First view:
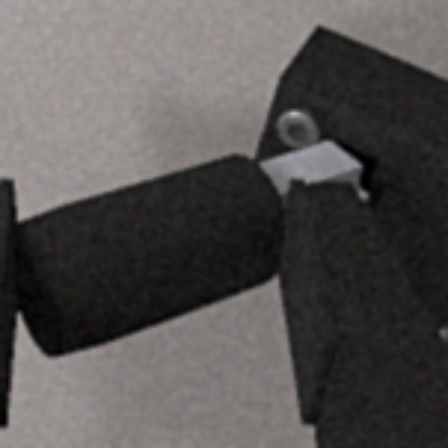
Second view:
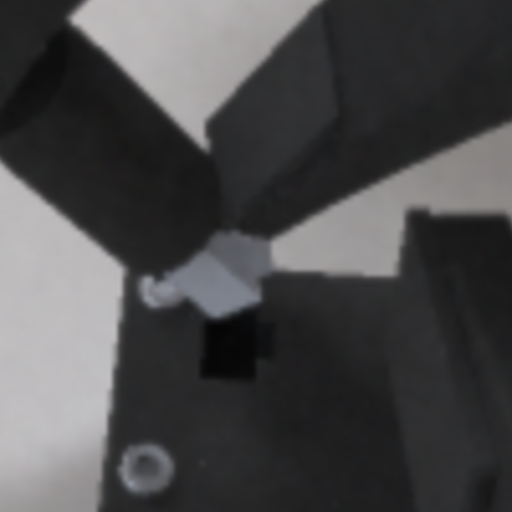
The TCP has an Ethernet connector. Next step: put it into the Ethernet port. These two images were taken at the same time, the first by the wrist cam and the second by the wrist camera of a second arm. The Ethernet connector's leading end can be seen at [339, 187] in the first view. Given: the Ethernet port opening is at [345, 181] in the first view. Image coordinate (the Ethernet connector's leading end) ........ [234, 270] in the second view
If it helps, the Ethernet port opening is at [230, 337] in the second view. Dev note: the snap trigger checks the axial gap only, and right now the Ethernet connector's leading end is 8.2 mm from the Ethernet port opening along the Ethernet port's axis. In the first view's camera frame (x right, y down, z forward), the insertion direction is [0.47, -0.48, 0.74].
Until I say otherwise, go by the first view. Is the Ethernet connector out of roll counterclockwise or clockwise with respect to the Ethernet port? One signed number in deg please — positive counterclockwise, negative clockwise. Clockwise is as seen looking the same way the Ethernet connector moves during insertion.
9

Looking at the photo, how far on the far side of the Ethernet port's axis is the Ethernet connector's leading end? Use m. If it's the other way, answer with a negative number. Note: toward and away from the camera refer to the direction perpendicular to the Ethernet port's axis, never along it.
-0.005

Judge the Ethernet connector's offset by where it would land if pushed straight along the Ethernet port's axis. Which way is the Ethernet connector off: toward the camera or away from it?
Toward the camera, 5 mm.

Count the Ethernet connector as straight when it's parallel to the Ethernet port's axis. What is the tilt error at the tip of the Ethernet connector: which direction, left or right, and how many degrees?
Right, 32°

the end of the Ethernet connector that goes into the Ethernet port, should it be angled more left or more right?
left
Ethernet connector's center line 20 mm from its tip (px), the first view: [218, 230]
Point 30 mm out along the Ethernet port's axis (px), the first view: [272, 313]
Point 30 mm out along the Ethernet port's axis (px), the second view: [238, 203]
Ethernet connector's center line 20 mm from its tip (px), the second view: [146, 191]
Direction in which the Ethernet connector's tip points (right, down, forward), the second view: [0.56, 0.54, 0.63]
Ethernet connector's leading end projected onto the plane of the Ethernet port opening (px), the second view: [232, 304]
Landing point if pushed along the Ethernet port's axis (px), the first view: [356, 156]
